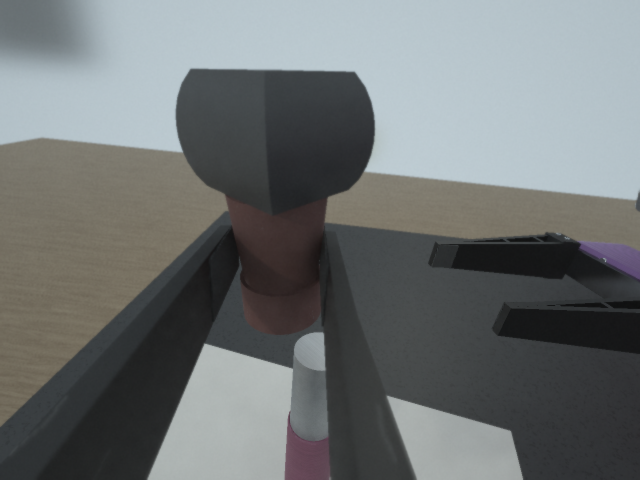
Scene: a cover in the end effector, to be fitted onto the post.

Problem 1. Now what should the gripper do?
Tilt the cover's upper end 4 degrees to the right, pivoting on its bottom. Shift the cover 18.3 mm to the right and 0.8 mm further from the camera. Then push it straight on.
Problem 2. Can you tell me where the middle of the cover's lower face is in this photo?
[283, 308]
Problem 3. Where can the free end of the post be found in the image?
[320, 350]
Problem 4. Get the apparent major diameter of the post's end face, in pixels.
52 px
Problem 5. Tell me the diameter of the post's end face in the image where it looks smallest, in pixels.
38 px
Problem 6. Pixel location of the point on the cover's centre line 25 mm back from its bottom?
[280, 259]
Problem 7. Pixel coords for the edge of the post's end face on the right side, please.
[345, 351]
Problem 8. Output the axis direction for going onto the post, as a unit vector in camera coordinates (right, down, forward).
[-0.08, 0.90, 0.43]
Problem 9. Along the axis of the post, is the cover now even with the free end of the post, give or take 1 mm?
no
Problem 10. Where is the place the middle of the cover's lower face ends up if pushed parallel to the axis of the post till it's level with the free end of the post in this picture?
[281, 349]
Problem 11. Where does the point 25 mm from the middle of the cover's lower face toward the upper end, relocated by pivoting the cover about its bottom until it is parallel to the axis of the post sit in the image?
[285, 259]
